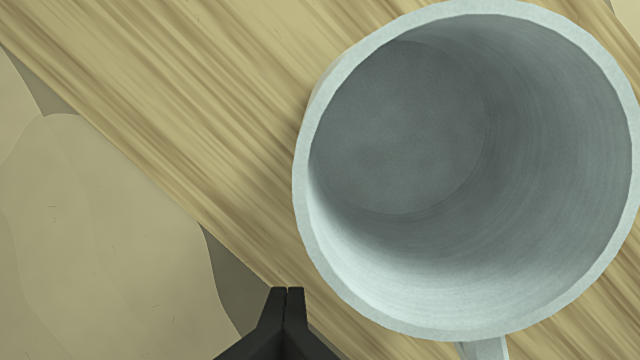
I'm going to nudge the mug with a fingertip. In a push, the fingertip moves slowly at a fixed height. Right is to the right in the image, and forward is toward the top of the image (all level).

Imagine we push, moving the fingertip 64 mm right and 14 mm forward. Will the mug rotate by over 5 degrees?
Yes
